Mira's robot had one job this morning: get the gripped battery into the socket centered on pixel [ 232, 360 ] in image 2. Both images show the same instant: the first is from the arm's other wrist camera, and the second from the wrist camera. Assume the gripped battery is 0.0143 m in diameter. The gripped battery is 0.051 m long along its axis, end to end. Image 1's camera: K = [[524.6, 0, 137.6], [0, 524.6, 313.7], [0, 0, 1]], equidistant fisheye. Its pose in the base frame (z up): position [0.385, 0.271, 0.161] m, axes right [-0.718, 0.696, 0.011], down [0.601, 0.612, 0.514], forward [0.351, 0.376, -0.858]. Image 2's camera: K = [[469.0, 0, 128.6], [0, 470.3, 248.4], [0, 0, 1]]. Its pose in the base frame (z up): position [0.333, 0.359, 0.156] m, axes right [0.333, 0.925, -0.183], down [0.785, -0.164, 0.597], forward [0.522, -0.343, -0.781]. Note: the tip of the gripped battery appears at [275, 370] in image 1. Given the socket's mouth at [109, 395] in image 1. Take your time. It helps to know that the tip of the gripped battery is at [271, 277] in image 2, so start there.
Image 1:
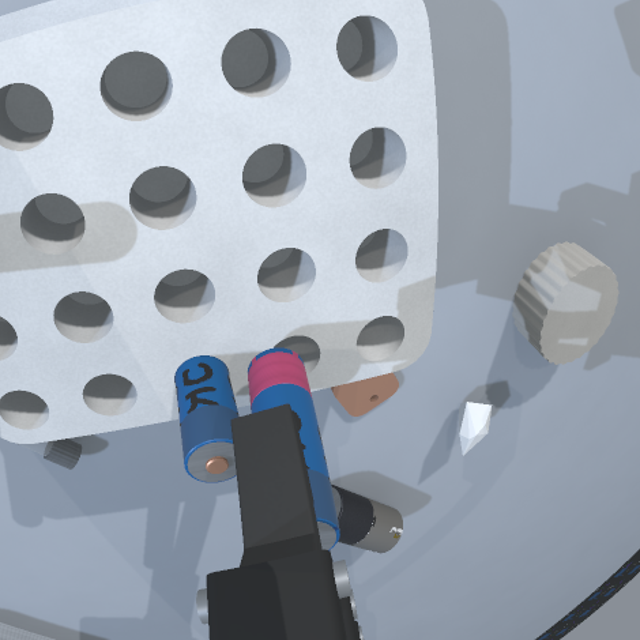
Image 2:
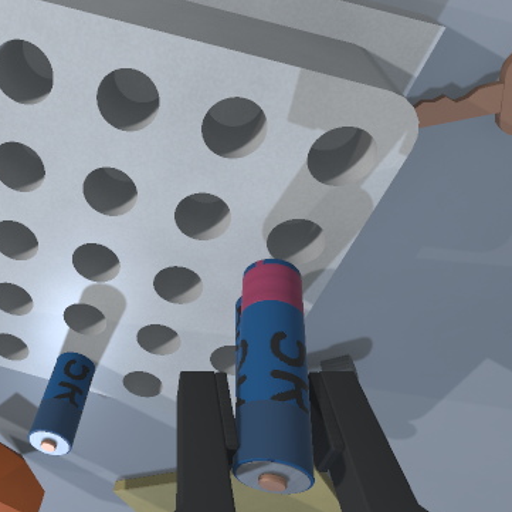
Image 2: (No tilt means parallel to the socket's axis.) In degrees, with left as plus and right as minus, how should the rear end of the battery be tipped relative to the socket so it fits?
-3°

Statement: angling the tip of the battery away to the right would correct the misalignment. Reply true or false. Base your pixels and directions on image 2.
false
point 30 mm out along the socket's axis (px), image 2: [231, 445]
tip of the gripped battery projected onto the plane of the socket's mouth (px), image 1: [268, 350]
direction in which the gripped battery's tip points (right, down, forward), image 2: [0.21, -0.68, 0.70]
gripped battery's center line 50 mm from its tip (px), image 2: [272, 478]
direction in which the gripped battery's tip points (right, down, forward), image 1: [0.10, -0.53, 0.84]
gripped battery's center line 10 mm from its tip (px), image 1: [280, 396]

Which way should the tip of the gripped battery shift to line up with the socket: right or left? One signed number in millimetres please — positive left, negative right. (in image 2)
11.4

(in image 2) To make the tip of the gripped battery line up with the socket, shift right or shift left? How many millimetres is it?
left, 11.4 mm
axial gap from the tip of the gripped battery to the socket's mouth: 8.5 mm
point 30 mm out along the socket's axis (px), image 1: [105, 479]

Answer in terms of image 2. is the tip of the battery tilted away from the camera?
no

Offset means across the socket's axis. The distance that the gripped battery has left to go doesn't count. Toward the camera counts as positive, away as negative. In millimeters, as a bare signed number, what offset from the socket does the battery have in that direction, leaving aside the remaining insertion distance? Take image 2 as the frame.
42.3

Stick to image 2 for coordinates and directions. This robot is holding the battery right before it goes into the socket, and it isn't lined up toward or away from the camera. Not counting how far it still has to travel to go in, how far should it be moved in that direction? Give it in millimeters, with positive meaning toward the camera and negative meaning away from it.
-42.3 mm
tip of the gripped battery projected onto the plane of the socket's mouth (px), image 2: [270, 257]

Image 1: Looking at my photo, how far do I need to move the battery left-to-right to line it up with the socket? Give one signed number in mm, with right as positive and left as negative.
-43.2 mm

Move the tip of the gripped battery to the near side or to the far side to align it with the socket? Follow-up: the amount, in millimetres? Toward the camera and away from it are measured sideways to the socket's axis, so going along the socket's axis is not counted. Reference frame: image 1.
far side, 7.0 mm

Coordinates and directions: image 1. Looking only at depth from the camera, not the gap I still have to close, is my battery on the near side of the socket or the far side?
It's on the near side.
